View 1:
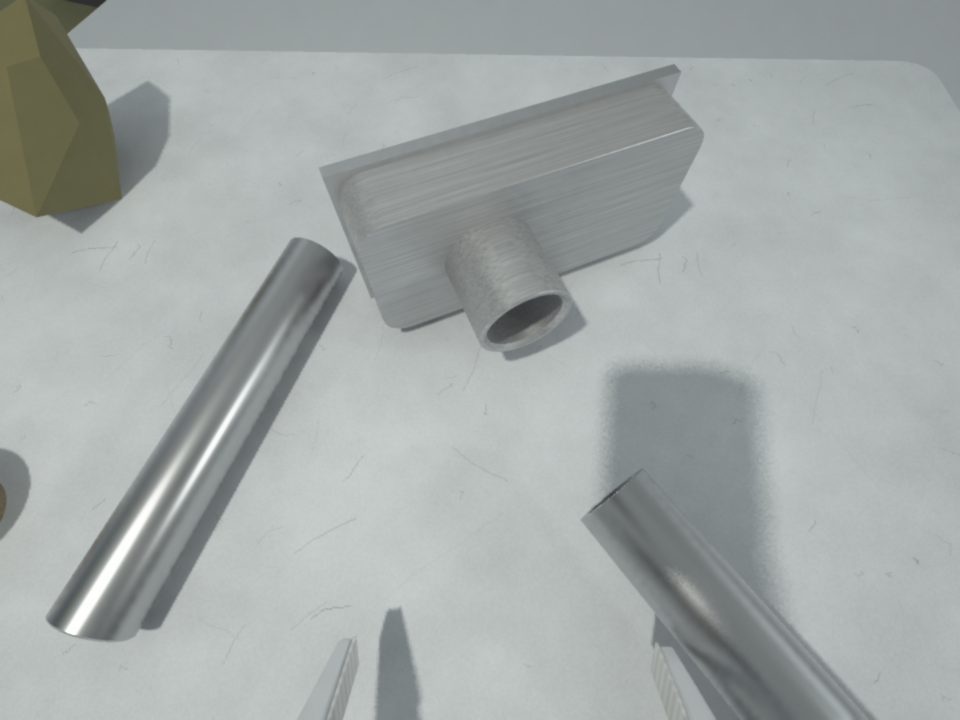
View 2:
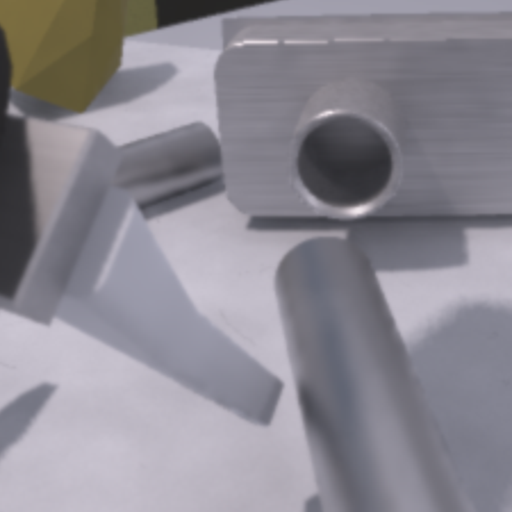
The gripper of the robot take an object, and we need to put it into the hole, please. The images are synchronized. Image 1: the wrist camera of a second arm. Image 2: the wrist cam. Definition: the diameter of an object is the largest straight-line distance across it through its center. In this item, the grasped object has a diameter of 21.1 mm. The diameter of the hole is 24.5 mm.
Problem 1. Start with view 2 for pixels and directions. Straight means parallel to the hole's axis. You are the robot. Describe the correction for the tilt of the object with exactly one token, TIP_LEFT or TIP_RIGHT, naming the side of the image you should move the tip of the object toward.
TIP_RIGHT

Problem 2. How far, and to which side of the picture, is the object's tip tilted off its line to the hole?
14° to the left

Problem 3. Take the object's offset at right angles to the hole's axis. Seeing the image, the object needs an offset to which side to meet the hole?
The left

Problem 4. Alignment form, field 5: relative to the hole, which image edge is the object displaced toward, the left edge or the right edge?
Right edge

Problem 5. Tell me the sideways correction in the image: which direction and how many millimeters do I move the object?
Left, 1 mm

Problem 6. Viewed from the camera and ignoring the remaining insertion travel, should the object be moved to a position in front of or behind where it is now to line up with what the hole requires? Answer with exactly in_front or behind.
in_front

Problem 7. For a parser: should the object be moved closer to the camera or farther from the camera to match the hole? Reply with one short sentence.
It should be moved closer to the camera.
